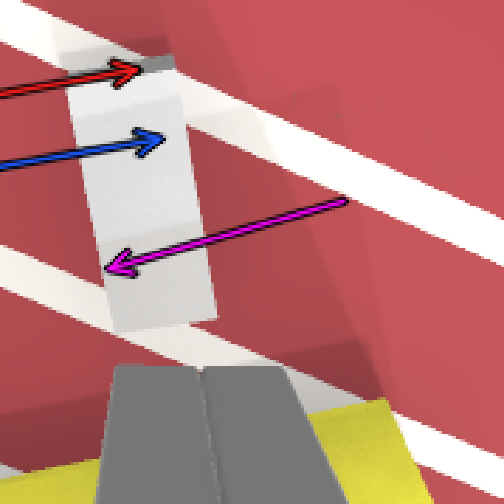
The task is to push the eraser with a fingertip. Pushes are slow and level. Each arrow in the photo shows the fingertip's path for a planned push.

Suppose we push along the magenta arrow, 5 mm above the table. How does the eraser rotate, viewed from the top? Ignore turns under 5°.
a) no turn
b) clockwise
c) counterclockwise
b
